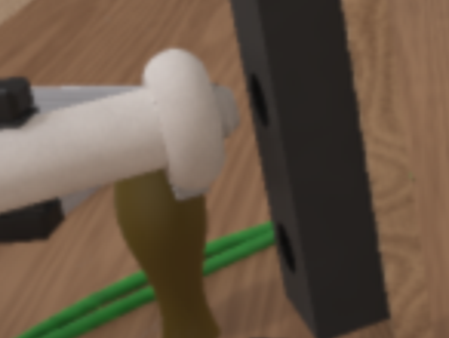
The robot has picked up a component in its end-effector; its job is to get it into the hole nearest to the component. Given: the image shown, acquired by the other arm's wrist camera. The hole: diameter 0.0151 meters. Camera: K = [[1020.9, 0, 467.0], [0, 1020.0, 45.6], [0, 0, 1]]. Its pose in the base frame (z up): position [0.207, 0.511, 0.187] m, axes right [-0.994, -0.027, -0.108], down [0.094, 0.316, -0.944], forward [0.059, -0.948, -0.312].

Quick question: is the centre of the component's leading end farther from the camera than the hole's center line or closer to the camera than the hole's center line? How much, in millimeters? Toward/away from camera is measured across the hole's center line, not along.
Can't tell exactly from this view: somewhere between 6 mm closer and 11 mm farther. I'd look again from closer, or from another side.

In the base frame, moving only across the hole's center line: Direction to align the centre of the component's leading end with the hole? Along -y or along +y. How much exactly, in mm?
Hard to tell from this view: probably between 6 mm -y and 5 mm +y. I'd look again from closer, or from another side.

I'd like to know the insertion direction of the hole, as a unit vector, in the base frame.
[-0.88, -0.48, 0.00]

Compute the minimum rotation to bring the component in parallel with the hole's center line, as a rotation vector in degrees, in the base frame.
[0, 0, 0]

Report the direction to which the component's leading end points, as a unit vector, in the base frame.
[-0.88, -0.48, 0.00]

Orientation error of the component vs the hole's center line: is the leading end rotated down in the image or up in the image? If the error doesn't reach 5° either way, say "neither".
neither
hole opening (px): [259, 100]
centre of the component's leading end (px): [233, 107]
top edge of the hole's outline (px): [251, 72]
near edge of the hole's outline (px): [265, 98]
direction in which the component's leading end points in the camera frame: [0.89, -0.23, 0.40]
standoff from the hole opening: 7 mm
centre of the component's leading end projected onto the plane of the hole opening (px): [259, 100]
